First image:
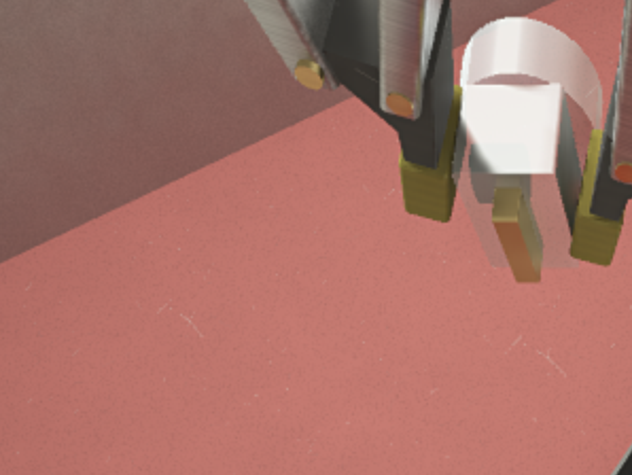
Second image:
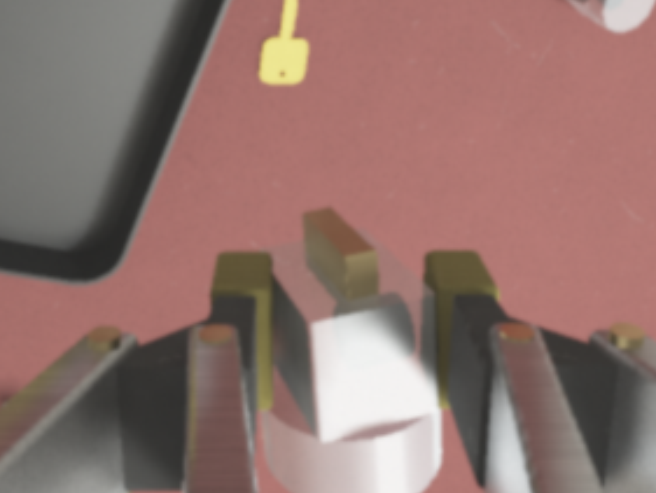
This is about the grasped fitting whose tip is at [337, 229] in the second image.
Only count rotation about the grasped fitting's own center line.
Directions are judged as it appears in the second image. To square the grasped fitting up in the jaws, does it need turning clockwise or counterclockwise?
Clockwise
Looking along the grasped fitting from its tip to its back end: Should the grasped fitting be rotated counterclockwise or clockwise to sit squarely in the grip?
Clockwise
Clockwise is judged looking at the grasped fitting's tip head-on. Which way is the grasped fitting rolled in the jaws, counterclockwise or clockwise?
Counterclockwise
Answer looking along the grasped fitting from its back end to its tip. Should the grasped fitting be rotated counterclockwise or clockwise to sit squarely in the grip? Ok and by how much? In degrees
17.6° counterclockwise
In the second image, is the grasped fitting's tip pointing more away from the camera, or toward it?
Toward
